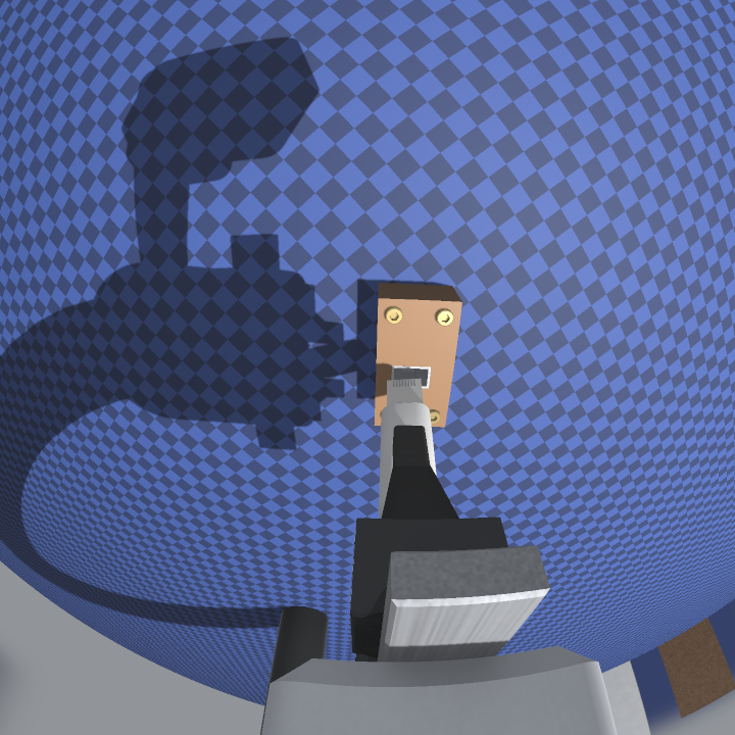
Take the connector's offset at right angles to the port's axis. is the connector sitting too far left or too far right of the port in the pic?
too far left

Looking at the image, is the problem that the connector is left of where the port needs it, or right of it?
It's left of it.

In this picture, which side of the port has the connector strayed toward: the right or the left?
It has strayed toward the left.

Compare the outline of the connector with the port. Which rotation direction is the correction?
Clockwise

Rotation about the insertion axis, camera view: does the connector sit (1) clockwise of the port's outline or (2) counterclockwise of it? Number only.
2

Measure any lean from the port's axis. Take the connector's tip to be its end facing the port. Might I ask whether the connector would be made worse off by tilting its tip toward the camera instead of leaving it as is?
Yes

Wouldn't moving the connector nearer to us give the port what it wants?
No

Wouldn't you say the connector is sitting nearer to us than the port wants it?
Yes

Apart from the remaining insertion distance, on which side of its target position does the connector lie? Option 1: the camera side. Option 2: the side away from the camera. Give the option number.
1
